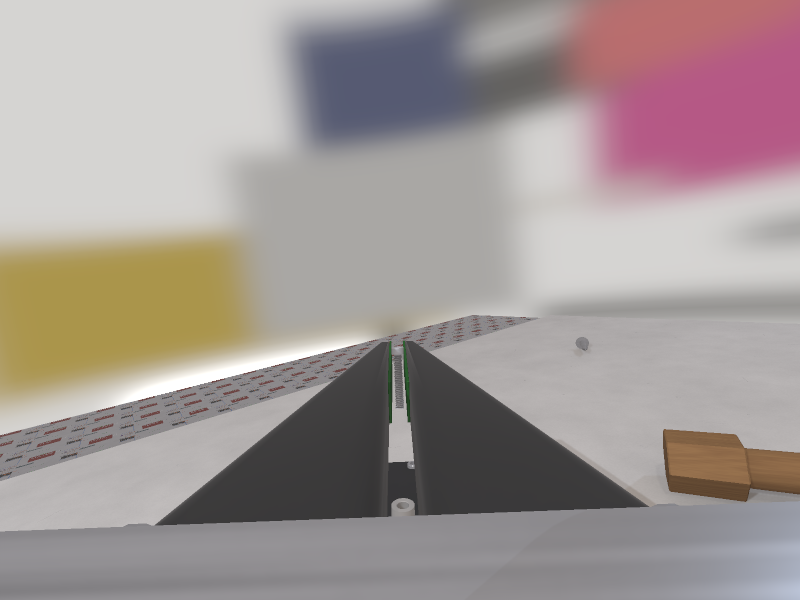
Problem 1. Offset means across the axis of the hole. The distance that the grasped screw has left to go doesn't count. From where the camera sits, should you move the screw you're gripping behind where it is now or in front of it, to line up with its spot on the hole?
In front
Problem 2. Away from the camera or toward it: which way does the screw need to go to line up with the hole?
toward
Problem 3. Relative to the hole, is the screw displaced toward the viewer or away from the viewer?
Away from the viewer
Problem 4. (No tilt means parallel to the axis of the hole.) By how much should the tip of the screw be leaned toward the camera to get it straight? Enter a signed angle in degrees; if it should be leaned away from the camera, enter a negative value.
-8°
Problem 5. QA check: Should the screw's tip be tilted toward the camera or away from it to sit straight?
The tip should be tilted 8° away from the camera.
